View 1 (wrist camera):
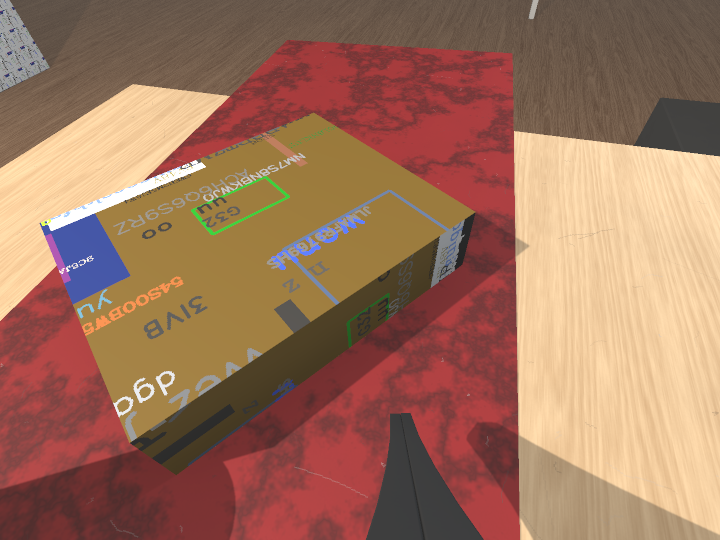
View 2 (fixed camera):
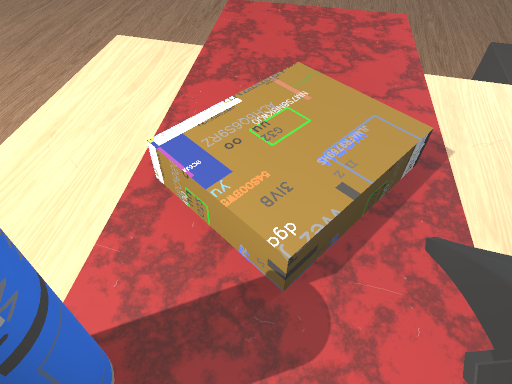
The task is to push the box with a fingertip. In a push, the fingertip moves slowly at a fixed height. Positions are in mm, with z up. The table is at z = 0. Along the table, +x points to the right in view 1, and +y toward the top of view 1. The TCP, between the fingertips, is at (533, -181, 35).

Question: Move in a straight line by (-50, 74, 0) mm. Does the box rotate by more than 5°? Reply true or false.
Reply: false

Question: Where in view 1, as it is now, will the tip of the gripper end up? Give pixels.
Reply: (283, 265)

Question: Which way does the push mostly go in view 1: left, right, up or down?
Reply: up

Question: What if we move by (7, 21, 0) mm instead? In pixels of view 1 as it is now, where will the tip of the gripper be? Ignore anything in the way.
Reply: (415, 364)

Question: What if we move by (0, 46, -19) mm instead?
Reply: (390, 336)
